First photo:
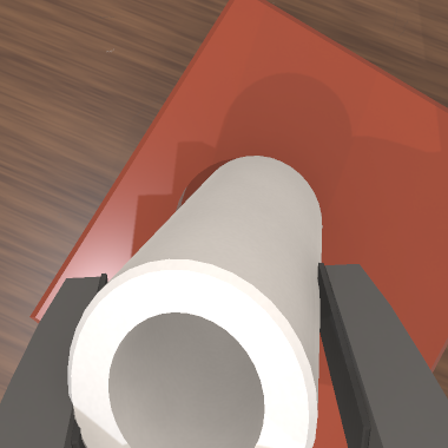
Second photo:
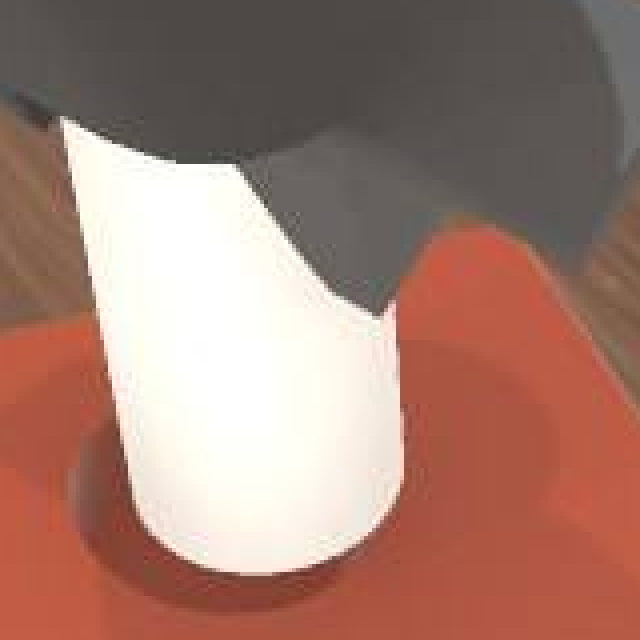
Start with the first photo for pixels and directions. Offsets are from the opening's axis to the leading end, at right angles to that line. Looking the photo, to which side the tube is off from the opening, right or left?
Right
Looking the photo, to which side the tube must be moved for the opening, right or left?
Left
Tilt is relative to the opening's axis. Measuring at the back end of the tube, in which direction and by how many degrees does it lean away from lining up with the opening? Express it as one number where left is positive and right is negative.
+10°
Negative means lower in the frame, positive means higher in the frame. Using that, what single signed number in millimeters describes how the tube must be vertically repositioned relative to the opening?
-3.9 mm
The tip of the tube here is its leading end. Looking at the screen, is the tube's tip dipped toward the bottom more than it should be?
No
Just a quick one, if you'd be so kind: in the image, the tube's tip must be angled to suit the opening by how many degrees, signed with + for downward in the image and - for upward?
+6°
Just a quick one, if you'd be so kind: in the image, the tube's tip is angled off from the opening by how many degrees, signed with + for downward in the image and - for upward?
-6°
